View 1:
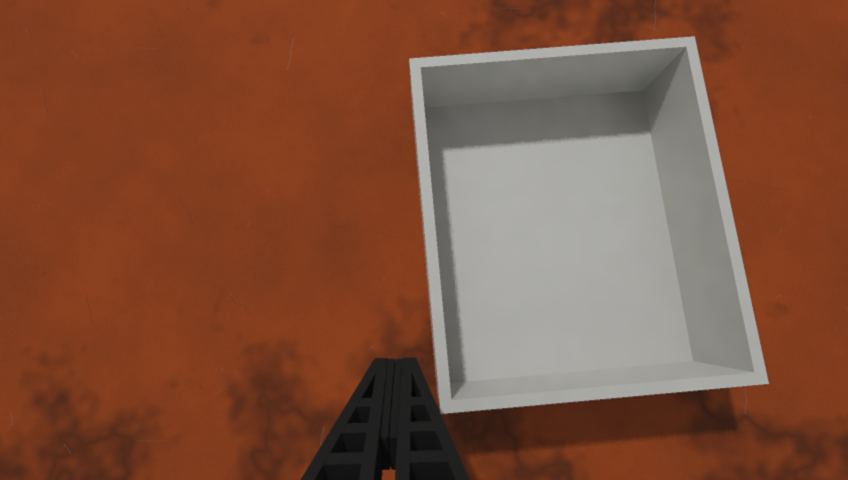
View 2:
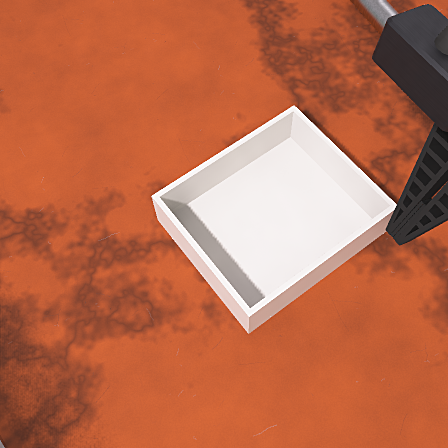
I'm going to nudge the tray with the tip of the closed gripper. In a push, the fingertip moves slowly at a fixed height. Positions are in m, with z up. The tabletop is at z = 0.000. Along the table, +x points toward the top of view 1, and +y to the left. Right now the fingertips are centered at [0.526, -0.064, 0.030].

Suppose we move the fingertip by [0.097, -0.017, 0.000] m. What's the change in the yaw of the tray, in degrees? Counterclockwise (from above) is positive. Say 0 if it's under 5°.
-8
